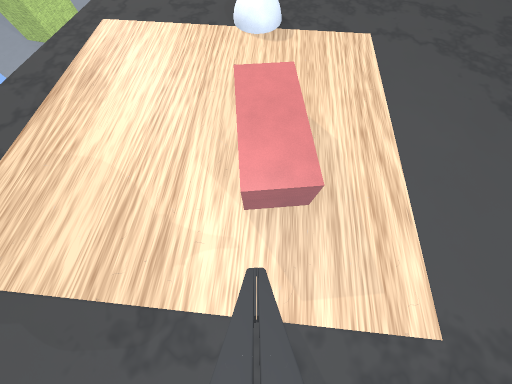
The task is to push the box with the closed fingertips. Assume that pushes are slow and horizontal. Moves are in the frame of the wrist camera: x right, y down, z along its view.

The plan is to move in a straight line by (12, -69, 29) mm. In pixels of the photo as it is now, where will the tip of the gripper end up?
(271, 163)

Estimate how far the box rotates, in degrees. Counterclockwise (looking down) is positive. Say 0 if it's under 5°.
0
